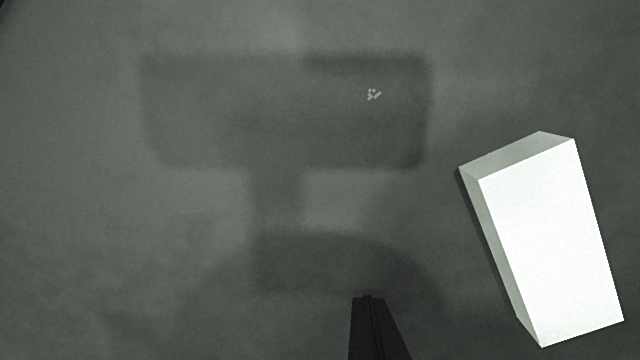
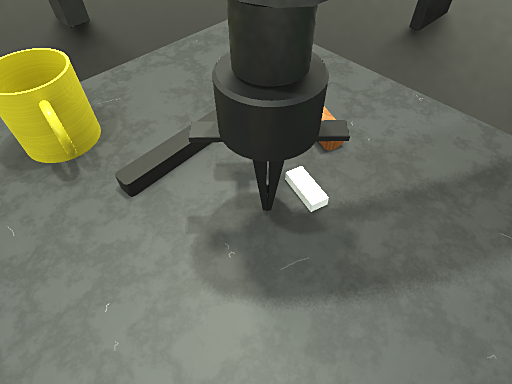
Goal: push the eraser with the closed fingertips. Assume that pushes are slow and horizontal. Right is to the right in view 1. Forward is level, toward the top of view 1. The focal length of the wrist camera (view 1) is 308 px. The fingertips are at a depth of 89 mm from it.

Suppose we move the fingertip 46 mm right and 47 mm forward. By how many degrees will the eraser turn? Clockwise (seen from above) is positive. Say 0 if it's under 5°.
46
